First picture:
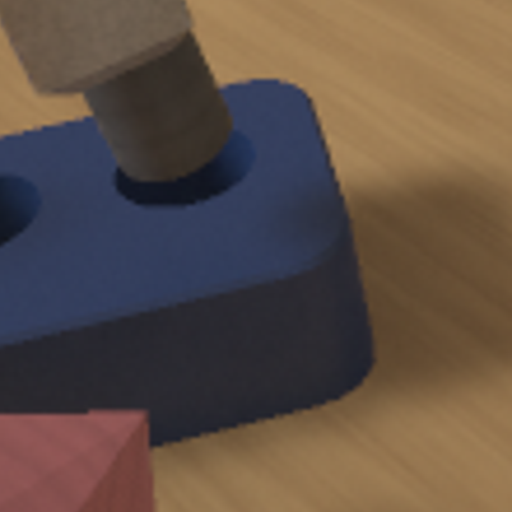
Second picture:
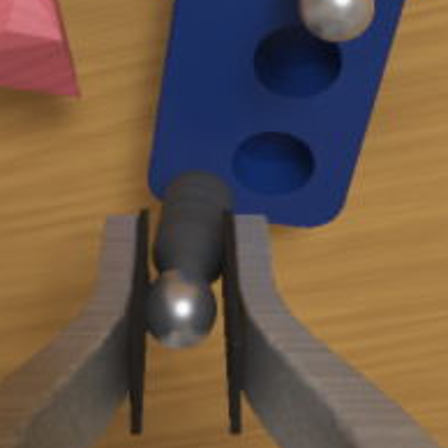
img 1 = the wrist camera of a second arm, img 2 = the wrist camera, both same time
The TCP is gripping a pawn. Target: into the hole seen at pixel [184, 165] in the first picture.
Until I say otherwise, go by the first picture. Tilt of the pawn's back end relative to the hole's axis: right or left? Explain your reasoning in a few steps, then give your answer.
Leading end at [176, 142]
10 mm back along its center line: [140, 68]
If it were straight, that would be at [155, 59]
The difference has a component of 17.0 px left
At about 10.19 px/mm, that's 17.0 / 10.19 = 1.7 mm
Its back end leans asin(1.7 / 10) = 10° that way, so its leading end points right
=> left

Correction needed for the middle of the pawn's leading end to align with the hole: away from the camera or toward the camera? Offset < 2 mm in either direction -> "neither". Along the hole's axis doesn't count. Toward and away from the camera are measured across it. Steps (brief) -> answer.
The first picture: leading end at [176, 142], hole at [184, 165]
The second picture: leading end at [199, 198], hole at [273, 164]
Let g be the gap along the axis, d the offset away from the first picture's camera, and s the offset to the right in the first picture
s ≈ -0.2 mm
In the first picture it looks 2.4 mm out along the axis: 0.84 g + 0.54 d = 2.4
In the second picture it looks -13.7 mm across the axis (right is positive): 0.98 d - 0.18 s = -13.7
Solving: g = 11.9 mm, d = -14.0 mm
=> away
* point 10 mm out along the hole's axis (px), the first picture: [165, 90]
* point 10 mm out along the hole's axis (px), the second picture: [274, 201]
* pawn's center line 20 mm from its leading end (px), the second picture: [186, 270]
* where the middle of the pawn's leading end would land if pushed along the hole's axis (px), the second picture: [202, 154]
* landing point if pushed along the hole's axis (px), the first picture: [200, 234]
